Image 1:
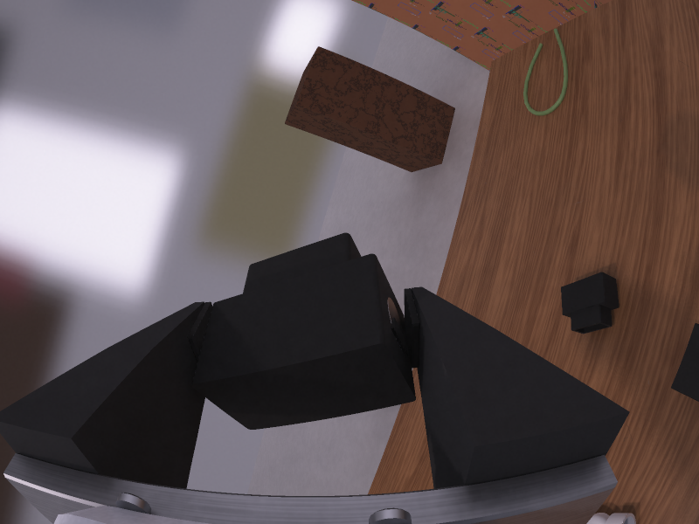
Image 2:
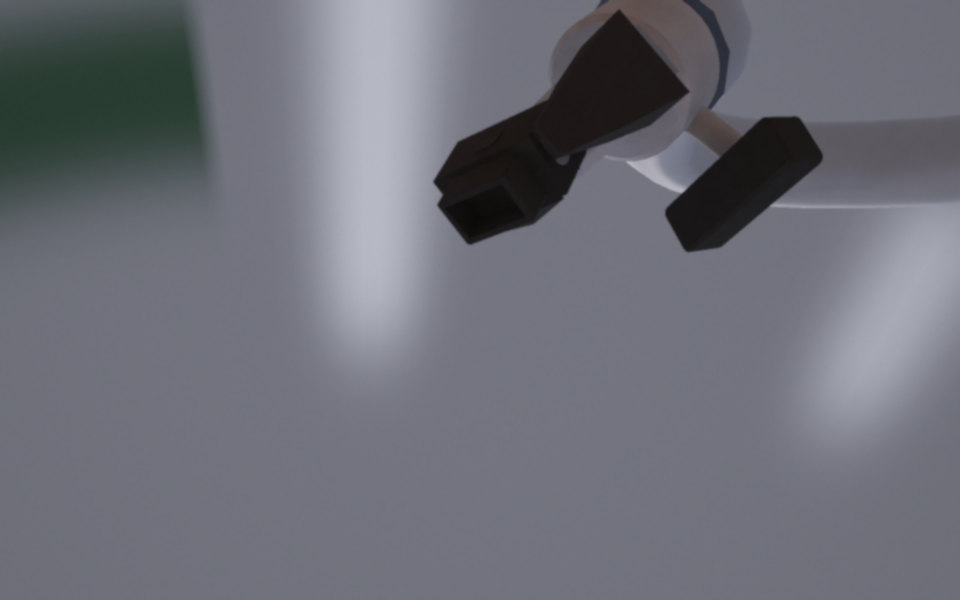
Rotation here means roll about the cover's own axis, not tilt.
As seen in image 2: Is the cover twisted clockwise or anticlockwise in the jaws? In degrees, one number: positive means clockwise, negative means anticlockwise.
17

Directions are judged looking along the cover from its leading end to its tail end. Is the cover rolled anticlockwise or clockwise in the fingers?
Clockwise
